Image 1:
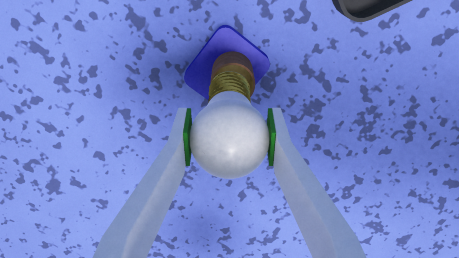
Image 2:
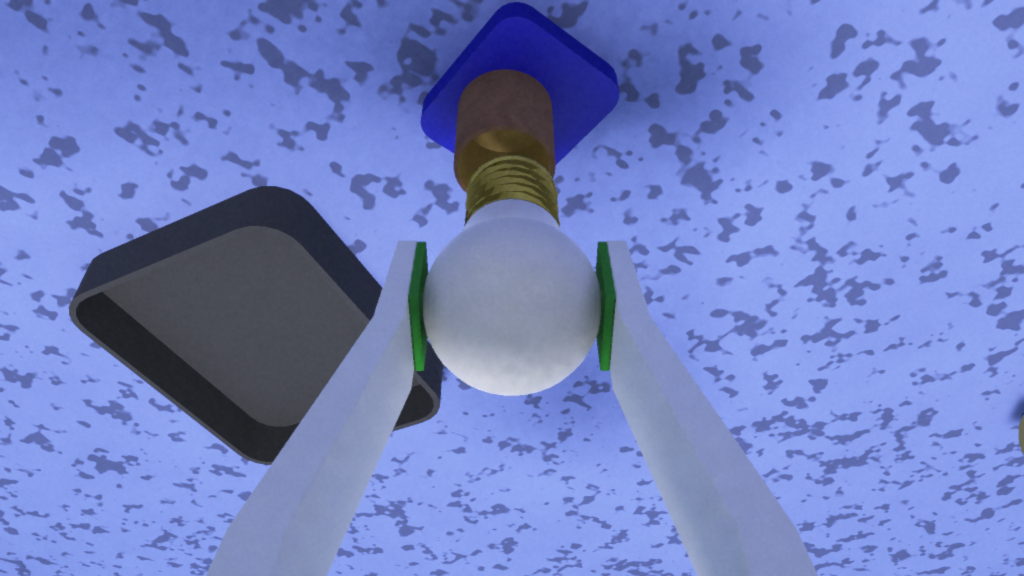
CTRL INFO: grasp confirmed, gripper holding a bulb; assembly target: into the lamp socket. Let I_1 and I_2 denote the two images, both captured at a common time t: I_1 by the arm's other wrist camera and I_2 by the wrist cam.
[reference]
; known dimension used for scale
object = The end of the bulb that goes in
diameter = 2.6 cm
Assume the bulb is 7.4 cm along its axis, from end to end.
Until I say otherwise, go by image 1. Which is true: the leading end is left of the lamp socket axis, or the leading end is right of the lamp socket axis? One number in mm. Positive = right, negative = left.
-2.2
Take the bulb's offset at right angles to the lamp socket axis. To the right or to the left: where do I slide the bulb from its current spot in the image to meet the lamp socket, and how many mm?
To the right, 2.2 mm
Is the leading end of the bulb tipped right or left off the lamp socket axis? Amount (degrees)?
0°
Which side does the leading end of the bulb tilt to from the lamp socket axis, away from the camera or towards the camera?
Towards
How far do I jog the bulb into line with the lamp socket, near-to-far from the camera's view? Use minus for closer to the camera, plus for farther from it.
+1.2 mm
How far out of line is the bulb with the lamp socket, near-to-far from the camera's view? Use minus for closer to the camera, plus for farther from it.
-1.2 mm
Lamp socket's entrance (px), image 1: (232, 84)
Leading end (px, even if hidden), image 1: (229, 88)
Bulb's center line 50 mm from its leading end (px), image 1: (229, 135)
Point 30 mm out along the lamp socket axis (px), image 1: (233, 101)
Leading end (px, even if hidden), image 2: (512, 193)
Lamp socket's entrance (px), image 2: (504, 168)
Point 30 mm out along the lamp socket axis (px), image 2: (503, 237)
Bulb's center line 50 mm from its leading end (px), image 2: (512, 297)
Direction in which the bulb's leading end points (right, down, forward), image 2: [0.00, -0.58, 0.81]
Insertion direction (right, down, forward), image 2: [0.00, -0.71, 0.70]
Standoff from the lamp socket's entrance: 10.1 mm
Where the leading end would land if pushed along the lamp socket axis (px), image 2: (512, 171)
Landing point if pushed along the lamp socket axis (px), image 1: (229, 83)
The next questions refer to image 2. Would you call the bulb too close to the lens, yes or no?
No
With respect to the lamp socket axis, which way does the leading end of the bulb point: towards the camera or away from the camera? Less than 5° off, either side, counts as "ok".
Away
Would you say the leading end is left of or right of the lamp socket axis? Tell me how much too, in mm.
Right, 2.2 mm
